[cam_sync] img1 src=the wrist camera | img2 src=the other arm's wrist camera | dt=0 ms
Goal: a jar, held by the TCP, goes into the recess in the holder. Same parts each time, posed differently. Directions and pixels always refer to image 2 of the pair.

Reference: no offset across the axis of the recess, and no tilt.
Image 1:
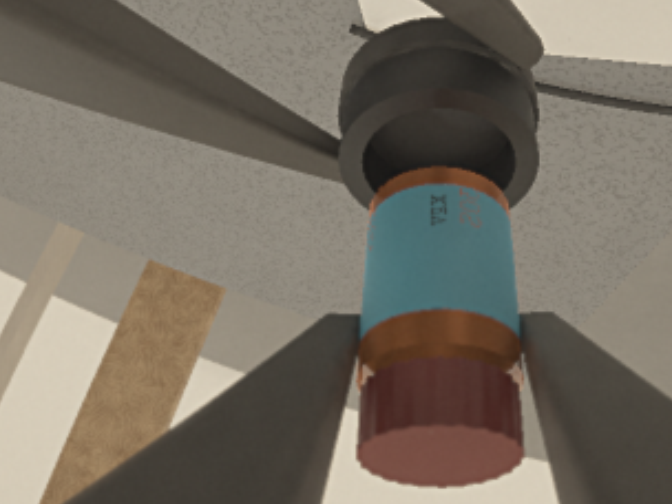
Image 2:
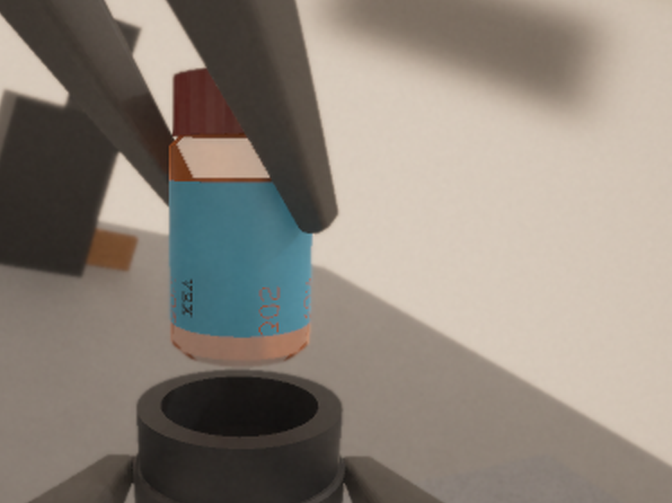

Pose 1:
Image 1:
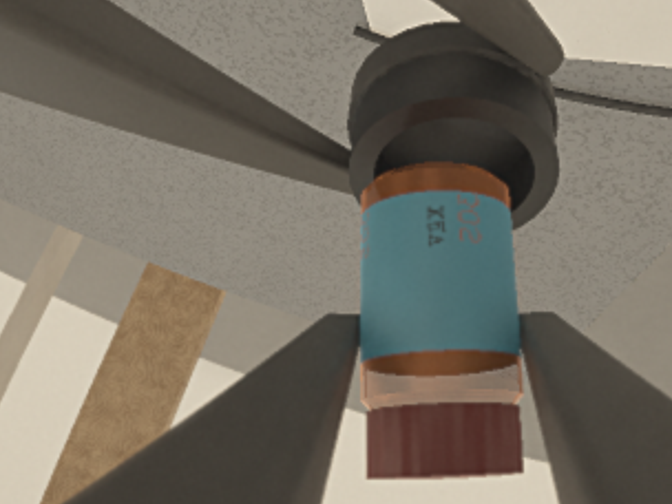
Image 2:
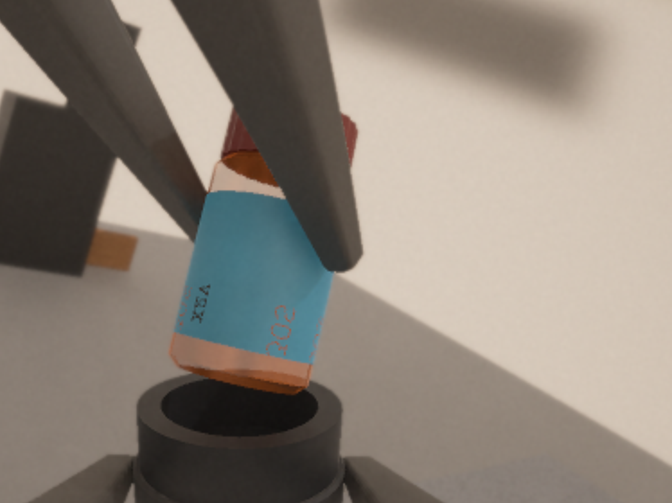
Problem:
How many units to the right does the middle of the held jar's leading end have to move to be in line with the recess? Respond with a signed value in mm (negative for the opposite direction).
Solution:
1
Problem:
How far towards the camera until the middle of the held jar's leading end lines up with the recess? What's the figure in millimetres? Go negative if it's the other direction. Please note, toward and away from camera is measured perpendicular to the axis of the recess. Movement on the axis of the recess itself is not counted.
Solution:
-7
